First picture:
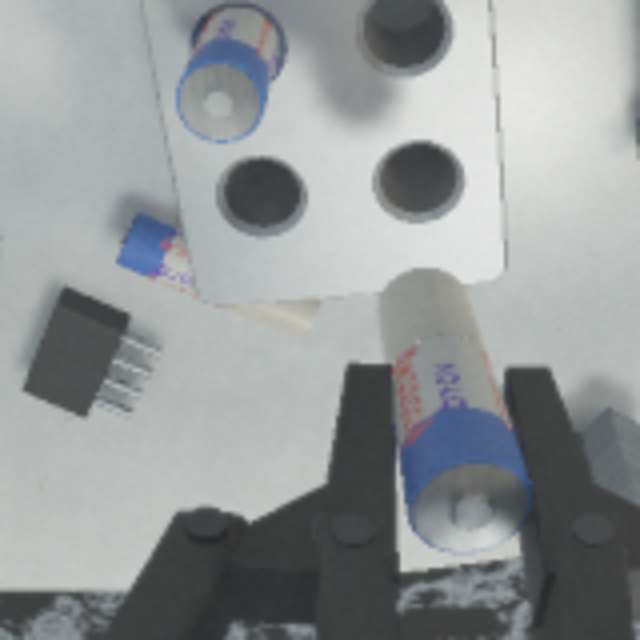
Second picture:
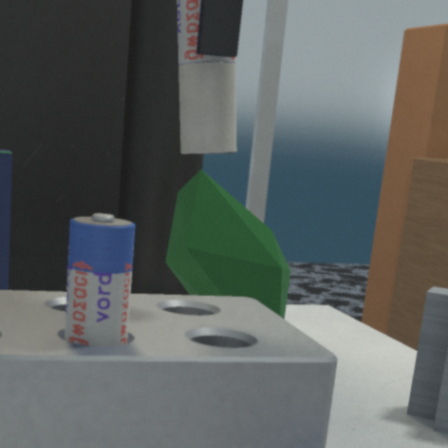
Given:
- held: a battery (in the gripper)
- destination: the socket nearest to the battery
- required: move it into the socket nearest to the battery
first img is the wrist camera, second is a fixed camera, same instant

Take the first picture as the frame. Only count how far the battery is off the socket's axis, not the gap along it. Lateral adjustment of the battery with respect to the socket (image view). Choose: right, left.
Right

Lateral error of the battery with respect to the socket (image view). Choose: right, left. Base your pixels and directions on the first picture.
Left

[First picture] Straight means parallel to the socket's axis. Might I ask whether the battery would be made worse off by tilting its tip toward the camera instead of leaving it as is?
No

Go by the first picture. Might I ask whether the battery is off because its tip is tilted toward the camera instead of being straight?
No

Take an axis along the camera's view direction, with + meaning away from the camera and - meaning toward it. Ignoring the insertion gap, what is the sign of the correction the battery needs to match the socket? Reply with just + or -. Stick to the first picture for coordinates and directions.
-
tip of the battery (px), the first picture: [423, 307]
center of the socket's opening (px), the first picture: [418, 182]
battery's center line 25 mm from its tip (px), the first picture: [443, 393]
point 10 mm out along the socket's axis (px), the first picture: [421, 207]
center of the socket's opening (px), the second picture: [188, 307]
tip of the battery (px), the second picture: [208, 153]
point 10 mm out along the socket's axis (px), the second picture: [191, 271]
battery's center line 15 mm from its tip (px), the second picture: [207, 92]
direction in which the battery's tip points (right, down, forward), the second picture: [0.03, 0.97, 0.23]
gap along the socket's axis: 4.1 cm
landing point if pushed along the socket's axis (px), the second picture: [194, 308]
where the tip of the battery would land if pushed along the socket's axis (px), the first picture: [411, 189]
